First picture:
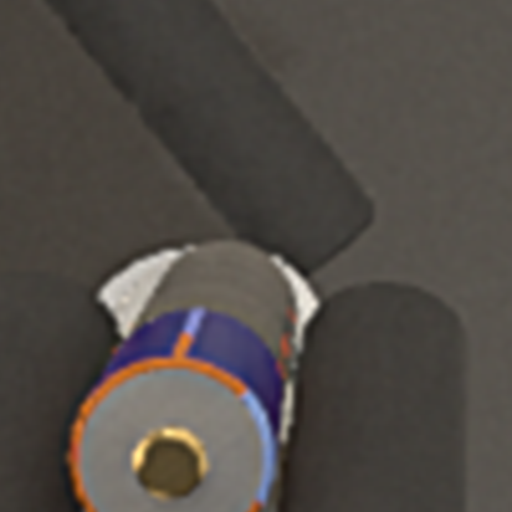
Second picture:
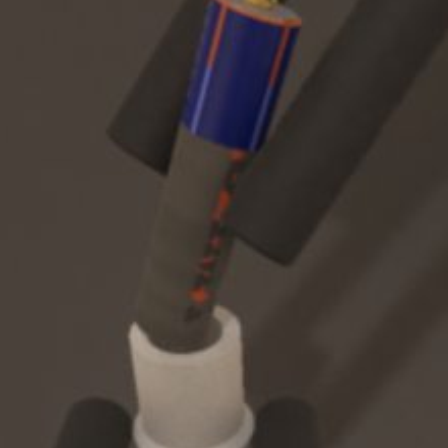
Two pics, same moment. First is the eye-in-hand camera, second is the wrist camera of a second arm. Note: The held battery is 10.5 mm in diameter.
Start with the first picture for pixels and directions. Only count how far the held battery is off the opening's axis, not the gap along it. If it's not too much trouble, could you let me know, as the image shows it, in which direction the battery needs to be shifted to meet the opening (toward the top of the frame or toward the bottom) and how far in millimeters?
Toward the bottom of the frame, 2.6 mm
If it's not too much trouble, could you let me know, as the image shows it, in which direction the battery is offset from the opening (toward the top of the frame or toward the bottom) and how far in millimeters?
Toward the top of the frame, 2.6 mm
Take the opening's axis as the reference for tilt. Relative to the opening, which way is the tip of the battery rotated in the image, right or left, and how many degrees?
Right, 10.3 degrees
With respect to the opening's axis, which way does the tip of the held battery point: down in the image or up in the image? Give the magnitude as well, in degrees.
14.5° up
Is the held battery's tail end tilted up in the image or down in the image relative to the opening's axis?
down
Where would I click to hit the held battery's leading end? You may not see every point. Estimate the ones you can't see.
[225, 312]
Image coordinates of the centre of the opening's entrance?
[221, 351]
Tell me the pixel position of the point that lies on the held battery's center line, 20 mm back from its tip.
[205, 367]
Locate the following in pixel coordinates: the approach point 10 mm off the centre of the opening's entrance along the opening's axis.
[239, 342]
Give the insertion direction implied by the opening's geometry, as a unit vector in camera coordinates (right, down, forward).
[-0.21, 0.14, 0.97]
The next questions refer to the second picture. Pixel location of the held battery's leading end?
[170, 326]
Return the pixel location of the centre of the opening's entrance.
[185, 331]
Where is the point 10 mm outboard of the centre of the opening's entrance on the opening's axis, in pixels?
[179, 271]
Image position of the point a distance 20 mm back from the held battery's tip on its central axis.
[205, 197]
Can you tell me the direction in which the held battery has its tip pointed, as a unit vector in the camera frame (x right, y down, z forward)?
[-0.30, 0.79, 0.54]
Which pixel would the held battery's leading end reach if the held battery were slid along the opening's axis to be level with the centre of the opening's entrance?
[171, 339]
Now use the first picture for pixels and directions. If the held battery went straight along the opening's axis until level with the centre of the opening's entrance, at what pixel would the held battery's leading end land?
[221, 315]
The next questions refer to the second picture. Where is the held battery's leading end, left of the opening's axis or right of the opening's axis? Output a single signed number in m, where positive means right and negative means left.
-0.0020
